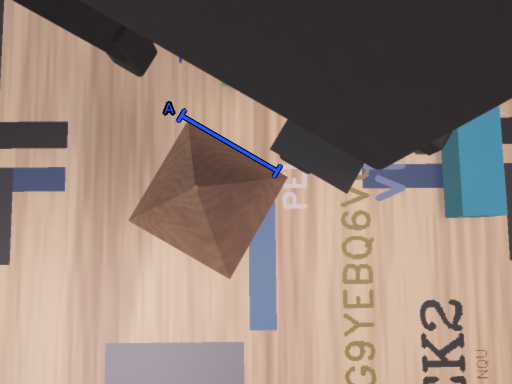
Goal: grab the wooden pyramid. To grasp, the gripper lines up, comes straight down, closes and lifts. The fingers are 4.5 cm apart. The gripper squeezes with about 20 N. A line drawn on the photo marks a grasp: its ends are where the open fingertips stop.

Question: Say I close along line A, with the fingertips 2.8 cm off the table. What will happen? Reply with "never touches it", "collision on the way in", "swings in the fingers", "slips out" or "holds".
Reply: never touches it
